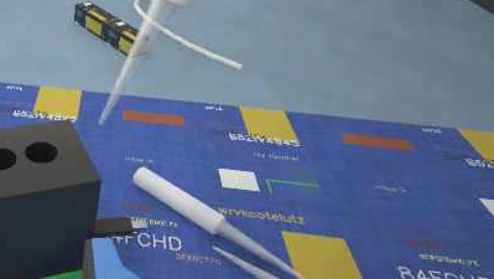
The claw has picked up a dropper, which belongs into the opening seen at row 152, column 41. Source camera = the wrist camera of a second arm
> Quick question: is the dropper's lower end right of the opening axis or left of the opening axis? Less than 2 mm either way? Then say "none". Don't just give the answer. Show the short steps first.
Lower end at x=100, y=123, opening at x=41, y=152
Gap along the axis ≈ 25.6 mm
Pushed straight in, it lands at x=94, y=170
Its miss has a component of 54.3 px right
Scale that way ≈ 2.23 px/mm
Offset = 54.3 / 2.23 = 24.3 mm
So: Right
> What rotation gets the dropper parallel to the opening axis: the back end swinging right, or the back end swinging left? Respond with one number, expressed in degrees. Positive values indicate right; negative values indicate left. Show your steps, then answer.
Lower end at x=100, y=123
50 mm back along its center line: x=161, y=8
If it were straight, that would be at x=115, y=3
The difference has a component of 49.0 px right
At about 2.97 px/mm, that's 49.0 / 2.97 = 16.5 mm
Its back end leans asin(16.5 / 50) = 19° that way, so its lower end points left
So: -19
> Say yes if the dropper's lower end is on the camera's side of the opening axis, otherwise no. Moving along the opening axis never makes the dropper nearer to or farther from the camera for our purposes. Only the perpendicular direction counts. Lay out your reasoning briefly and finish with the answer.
Lower end at x=100, y=123, opening at x=41, y=152
Gap along the axis ≈ 25.6 mm
Pushed straight in, it lands at x=94, y=170
Its miss has a component of 14.0 px towards the camera
Scale that way ≈ 1.47 px/mm
Offset = 14.0 / 1.47 = 9.5 mm
So: Yes
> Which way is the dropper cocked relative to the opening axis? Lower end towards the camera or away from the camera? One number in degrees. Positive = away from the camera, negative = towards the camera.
-7
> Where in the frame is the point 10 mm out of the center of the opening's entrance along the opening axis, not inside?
x=41, y=135
